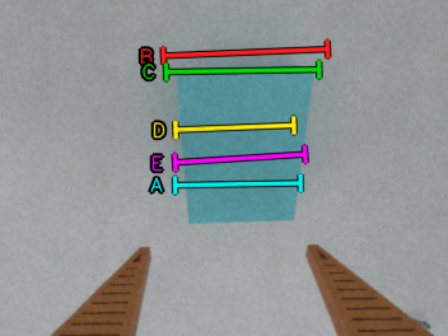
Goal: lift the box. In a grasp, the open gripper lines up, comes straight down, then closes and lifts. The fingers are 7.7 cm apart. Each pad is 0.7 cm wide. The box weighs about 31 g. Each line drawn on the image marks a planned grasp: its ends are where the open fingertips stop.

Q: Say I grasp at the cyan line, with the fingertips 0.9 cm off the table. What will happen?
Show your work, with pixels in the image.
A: Open fingertips: [175, 185] and [300, 183]
Way in: clear.
The fingers overlap it by 1.4 cm from their tips.
Width at the pads: 6.2 cm
Once gripped, the pads press on it head-on.
Weight: about 31 g
Center of mass: [240, 148], 2.6 cm horizontally from the middle of where it's gripped
The pads can hold that.
Answer: It's held firmly, and lifts cleanly.
